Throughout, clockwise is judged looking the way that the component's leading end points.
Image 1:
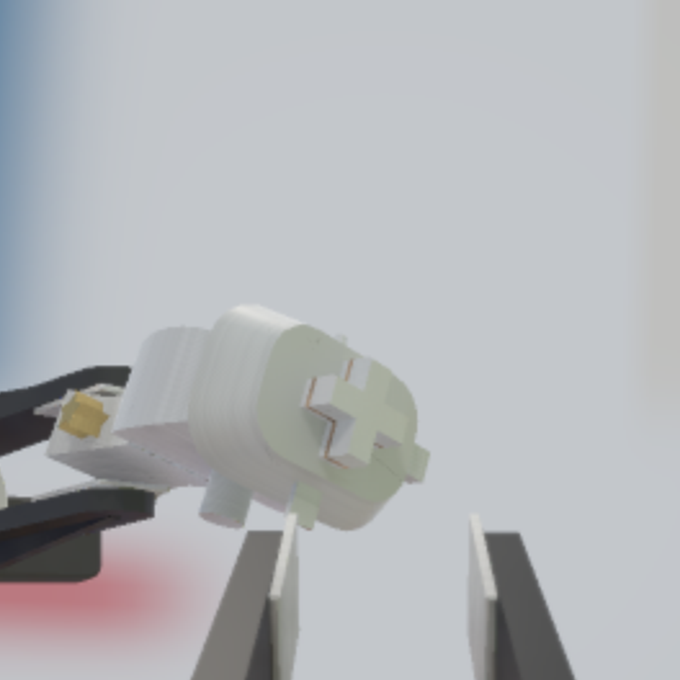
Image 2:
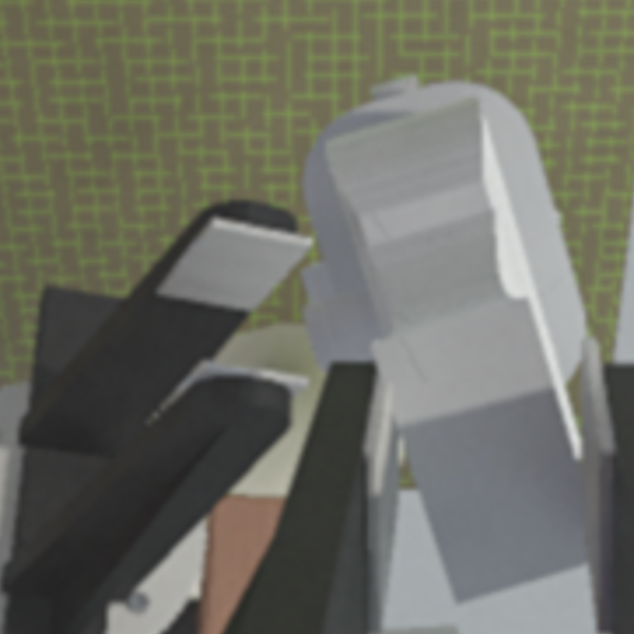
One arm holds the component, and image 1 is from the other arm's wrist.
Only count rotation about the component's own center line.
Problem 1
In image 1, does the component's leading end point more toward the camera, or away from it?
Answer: Toward
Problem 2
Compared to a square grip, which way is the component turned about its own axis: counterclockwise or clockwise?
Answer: Counterclockwise
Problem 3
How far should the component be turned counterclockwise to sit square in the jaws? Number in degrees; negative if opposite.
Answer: -16.2
